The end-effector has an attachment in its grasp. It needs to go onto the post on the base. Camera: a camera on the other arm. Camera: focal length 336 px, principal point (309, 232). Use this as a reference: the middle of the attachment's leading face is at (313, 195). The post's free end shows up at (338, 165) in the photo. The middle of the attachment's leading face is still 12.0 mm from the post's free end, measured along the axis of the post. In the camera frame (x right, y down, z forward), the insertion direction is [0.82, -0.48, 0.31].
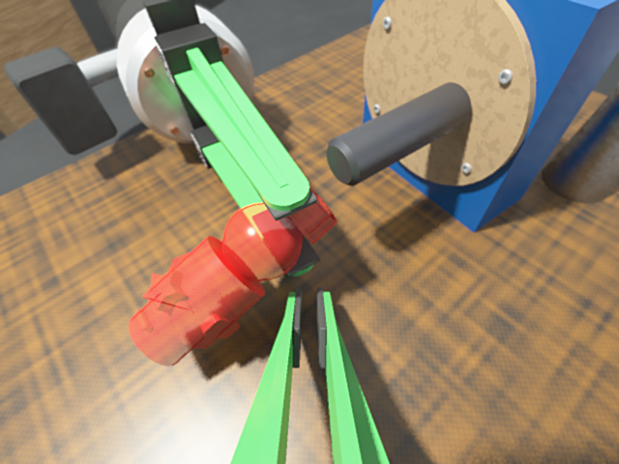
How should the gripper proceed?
Swing the attachment's rear end 14° toward the top of the picture and 16° to the near side, pivoting on its leading end. Move the attachment 5.4 mm toward the top of the picture and 6.4 mm to the near side. Then slide it straight on.
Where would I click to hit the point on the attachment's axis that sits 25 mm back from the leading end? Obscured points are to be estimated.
(264, 240)
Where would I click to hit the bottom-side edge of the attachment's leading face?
(336, 222)
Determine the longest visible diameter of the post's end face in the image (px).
41
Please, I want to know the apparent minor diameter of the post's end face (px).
19
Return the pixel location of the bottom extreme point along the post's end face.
(347, 183)
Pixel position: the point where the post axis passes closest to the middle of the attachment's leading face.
(312, 179)
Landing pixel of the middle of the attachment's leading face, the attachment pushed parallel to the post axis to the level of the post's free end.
(338, 181)
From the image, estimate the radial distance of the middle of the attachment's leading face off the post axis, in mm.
8.4
